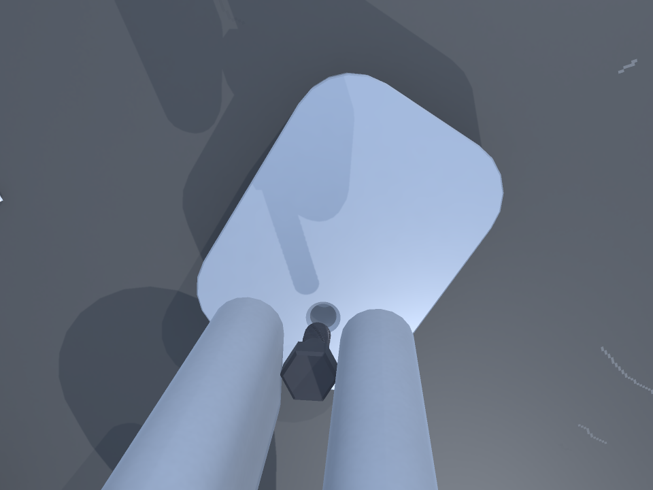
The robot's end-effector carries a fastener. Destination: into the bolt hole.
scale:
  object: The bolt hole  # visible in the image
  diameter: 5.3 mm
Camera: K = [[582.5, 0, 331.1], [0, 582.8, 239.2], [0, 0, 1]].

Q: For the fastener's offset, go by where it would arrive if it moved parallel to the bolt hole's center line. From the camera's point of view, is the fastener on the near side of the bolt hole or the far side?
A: The far side.
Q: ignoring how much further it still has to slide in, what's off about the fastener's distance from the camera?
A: it's too far
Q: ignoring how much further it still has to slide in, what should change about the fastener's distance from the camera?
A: make it closer
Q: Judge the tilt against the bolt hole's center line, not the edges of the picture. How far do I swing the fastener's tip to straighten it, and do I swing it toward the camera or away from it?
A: 8.1°, toward the camera
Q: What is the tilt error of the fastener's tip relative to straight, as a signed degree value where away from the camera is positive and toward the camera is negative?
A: +8.1°
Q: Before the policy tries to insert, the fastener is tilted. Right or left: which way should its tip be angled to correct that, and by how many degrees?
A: Left, 2.4 degrees
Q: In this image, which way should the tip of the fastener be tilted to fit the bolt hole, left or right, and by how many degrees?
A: Left, 2.4 degrees
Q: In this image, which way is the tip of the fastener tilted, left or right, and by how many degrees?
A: Right, 2.4 degrees
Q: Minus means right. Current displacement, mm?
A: 1 mm
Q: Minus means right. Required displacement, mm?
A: -1 mm
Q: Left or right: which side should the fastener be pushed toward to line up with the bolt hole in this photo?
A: right
